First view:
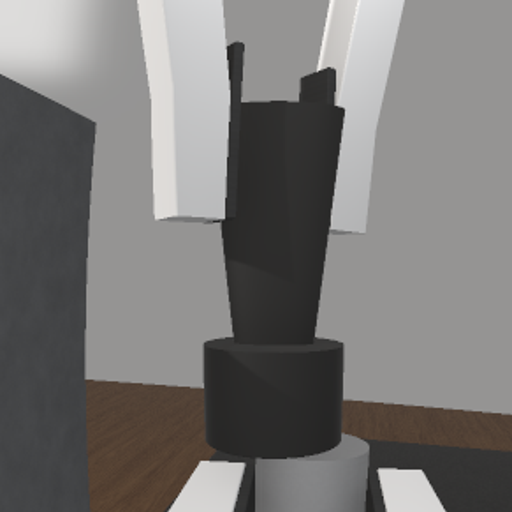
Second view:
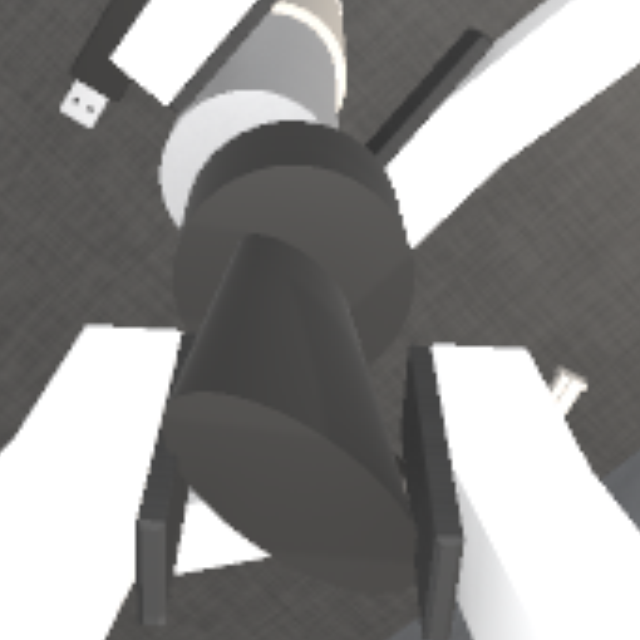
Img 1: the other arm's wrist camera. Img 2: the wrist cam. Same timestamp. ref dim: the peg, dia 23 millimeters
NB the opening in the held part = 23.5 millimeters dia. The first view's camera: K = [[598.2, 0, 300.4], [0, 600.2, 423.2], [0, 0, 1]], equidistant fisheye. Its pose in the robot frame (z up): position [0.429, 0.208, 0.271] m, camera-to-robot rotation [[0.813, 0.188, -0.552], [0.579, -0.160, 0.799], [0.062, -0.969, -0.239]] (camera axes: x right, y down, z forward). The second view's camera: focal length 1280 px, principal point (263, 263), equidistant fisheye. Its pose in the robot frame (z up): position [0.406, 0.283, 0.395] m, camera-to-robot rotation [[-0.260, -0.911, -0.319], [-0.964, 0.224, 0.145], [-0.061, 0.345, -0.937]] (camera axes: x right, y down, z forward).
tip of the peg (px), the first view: (312, 443)
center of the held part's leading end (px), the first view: (273, 438)
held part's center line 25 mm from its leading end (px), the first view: (273, 314)
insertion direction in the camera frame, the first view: [-0.04, 0.97, 0.24]
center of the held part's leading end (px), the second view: (292, 224)
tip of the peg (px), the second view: (250, 177)
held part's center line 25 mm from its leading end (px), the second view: (293, 300)
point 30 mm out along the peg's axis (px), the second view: (234, 263)
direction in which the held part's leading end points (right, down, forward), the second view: [0.02, -0.36, 0.93]
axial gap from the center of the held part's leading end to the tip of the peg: 1 mm
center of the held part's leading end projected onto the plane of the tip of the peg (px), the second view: (292, 222)
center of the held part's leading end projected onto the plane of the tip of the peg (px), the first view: (273, 440)
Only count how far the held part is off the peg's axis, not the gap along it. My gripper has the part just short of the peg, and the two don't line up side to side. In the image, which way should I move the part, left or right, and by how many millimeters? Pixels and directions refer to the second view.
Left, 6 mm
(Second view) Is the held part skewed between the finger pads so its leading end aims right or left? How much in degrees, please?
2° left
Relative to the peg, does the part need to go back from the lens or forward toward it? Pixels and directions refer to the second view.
Forward toward the lens, 5 mm.
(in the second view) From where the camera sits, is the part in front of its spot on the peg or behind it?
behind
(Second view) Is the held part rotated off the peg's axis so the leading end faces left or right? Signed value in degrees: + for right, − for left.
-2
